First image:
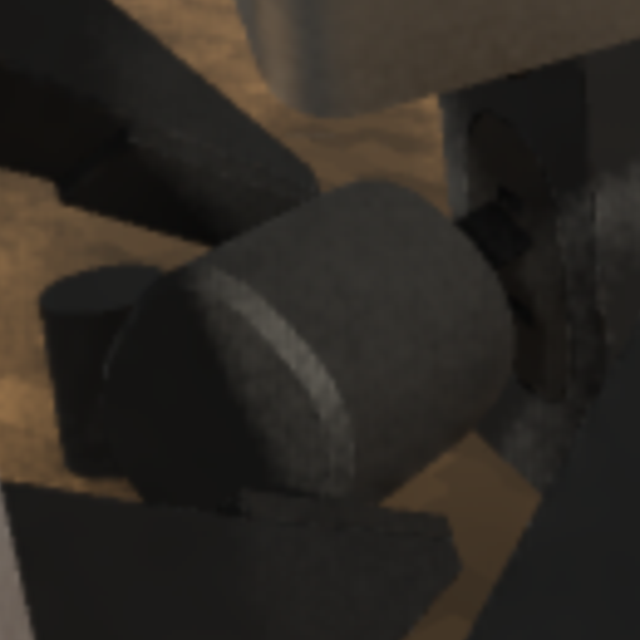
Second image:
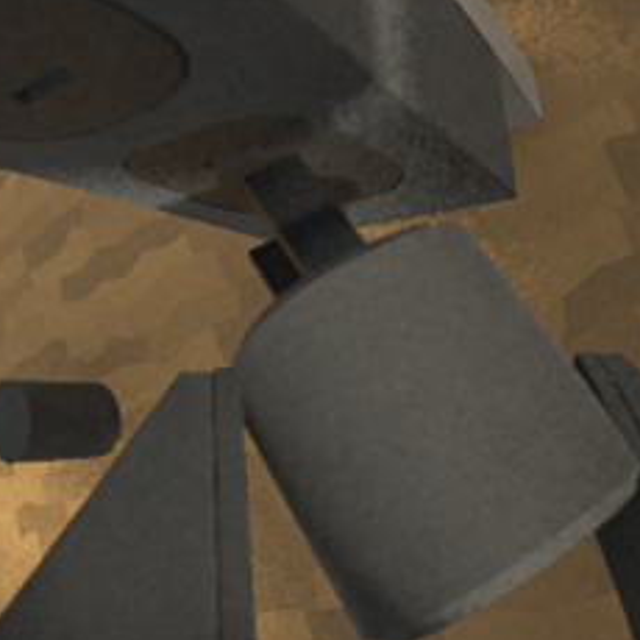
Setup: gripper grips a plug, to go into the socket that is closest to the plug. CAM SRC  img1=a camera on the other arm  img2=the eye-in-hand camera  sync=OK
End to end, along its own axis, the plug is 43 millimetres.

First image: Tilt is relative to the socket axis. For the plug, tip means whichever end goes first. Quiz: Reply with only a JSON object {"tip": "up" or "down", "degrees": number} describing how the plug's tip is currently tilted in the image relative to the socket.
{"tip": "up", "degrees": 11}
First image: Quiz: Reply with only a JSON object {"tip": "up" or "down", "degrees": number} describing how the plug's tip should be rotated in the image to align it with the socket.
{"tip": "down", "degrees": 11}
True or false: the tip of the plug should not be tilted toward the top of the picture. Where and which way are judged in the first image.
True
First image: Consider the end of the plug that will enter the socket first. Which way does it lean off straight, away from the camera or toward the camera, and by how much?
Away from the camera, 32°
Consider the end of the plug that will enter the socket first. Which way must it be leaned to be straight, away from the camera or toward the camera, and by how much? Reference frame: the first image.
Toward the camera, 32°
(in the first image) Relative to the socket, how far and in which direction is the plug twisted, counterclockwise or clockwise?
It's twisted 41° clockwise.
